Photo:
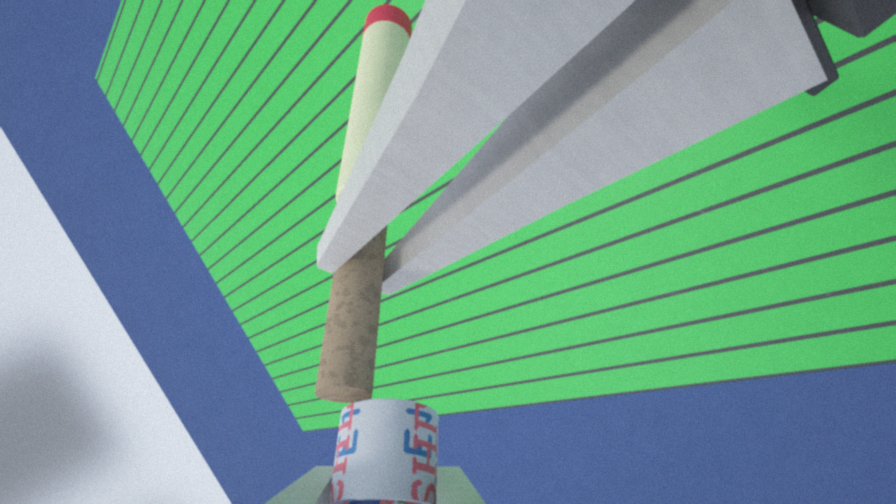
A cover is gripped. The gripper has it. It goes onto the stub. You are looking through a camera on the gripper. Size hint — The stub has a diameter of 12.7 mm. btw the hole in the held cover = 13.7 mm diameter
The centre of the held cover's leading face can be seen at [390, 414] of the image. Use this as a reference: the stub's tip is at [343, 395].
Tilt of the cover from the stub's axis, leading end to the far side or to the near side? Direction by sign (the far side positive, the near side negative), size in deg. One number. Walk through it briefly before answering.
If it were straight, the cover would be seen about 76° from end-on
It's seen about 73° from end-on
Its rear end leans 76 - 73 = 3° to the near side, so its leading end points to the far side
Answer: +3
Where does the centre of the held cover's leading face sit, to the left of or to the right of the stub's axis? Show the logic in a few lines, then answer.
Leading end at [390, 414], stub at [343, 395]
Gap along the axis ≈ 2.2 mm
Pushed straight on, it lands at [390, 404]
Its miss has a component of 47.9 px right
Scale that way ≈ 4.39 px/mm
Offset = 47.9 / 4.39 = 10.9 mm
Answer: Right
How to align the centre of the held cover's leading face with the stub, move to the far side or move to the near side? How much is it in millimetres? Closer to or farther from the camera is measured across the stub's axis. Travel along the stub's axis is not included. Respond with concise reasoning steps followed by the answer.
Leading end at [390, 414], stub at [343, 395]
Gap along the axis ≈ 2.2 mm
Pushed straight on, it lands at [390, 404]
Its miss has a component of 7.3 px to the far side
Scale that way ≈ 1.24 px/mm
Offset = 7.3 / 1.24 = 5.9 mm
Answer: Near side, 5.9 mm
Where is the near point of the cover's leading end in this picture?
[393, 398]
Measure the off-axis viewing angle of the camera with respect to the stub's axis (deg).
74 degrees
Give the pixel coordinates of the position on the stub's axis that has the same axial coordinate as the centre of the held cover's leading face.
[342, 405]
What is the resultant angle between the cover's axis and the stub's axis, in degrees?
3 degrees
